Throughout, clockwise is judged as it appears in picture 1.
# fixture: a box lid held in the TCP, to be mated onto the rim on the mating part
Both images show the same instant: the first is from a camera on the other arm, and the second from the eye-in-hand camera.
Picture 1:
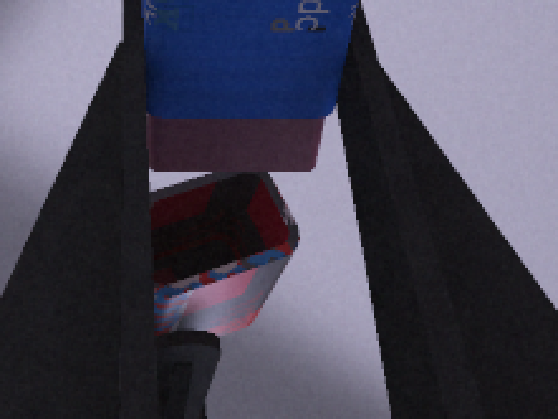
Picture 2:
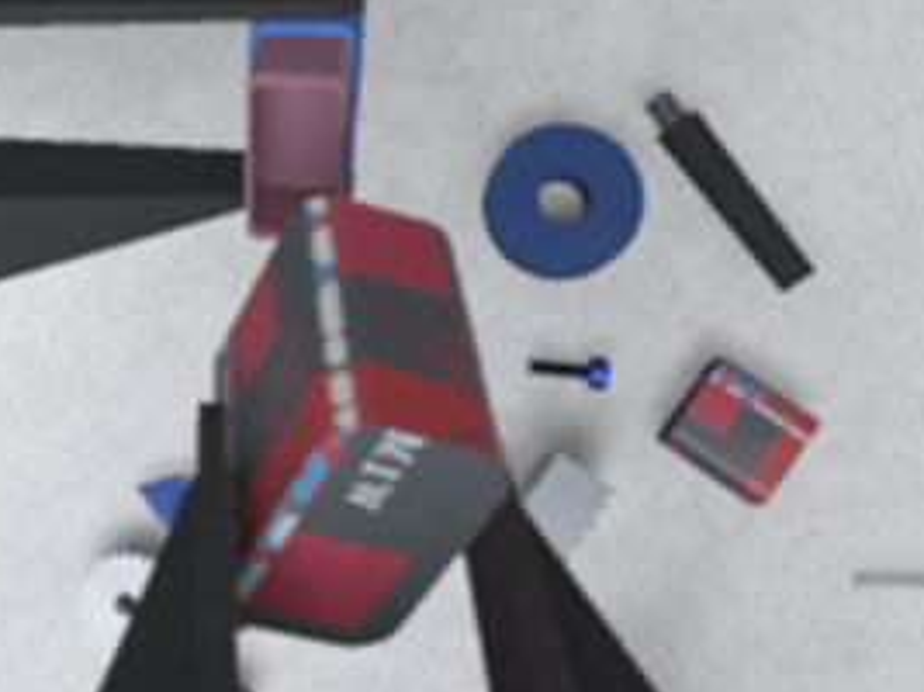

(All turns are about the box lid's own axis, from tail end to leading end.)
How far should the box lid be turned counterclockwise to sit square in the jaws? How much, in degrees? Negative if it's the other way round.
-20
